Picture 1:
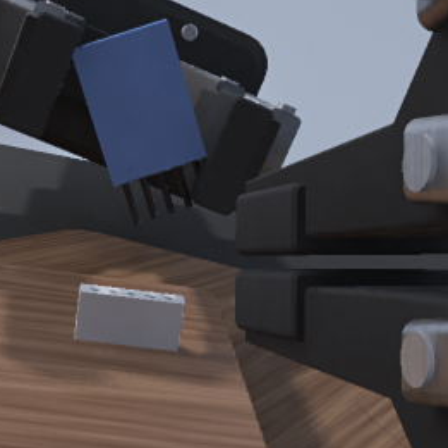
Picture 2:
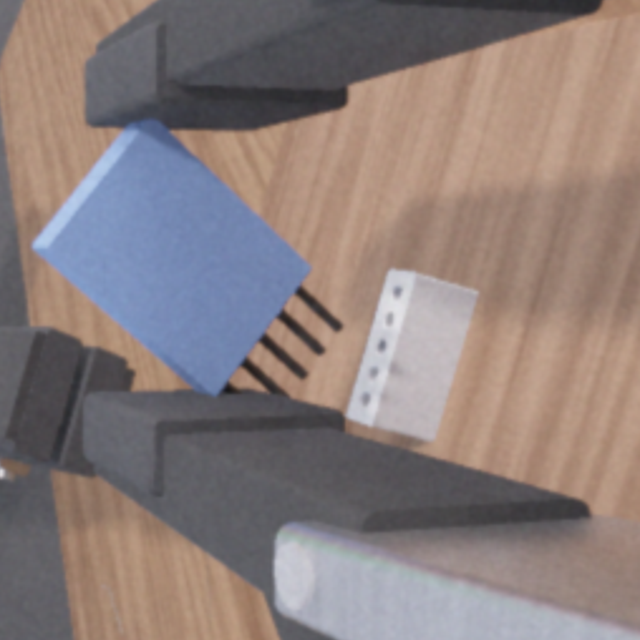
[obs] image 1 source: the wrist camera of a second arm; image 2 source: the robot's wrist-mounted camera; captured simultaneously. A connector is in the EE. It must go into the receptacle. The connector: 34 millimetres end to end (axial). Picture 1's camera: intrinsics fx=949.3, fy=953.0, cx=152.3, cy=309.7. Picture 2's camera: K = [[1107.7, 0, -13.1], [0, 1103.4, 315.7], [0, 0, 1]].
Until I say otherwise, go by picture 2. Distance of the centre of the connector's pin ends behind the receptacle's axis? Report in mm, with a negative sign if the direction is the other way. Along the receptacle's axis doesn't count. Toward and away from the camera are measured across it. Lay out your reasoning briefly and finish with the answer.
Picture 2: tip at x=304, y=375, receptacle at x=380, y=346
Picture 1: tip at x=171, y=212, receptacle at x=132, y=293
Let g be the gap along the axis, d the offset away from picture 2's camera, and s the offset downward in picture 2
s ≈ 5.8 mm
In picture 2 it looks 7.0 mm out along the axis: 0.83 g + 0.56 d - 0.01 s = 7.0
In picture 1 it looks 16.5 mm out along the axis: 0.97 g - 0.25 d + 0.01 s = 16.5
Solving: g = 14.6 mm, d = -9.1 mm
Answer: -9.1

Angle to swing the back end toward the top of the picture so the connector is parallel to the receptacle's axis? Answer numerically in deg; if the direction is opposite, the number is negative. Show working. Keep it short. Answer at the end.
Tip at x=304, y=375
30 mm back along its center line: x=119, y=207
If it were straight, that would be at x=64, y=311
The difference has a component of 115.5 px toward the top of the picture
At about 9.25 px/mm, that's 115.5 / 9.25 = 12.5 mm
Its back end leans asin(12.5 / 30) = 25° that way, so its tip points toward the bottom of the picture
Answer: -25
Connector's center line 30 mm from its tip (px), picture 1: x=125, y=58
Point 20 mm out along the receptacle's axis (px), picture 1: x=146, y=187
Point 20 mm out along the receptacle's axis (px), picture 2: x=241, y=307
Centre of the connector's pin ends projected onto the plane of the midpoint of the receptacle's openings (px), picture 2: x=410, y=404
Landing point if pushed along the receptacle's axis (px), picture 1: x=161, y=285
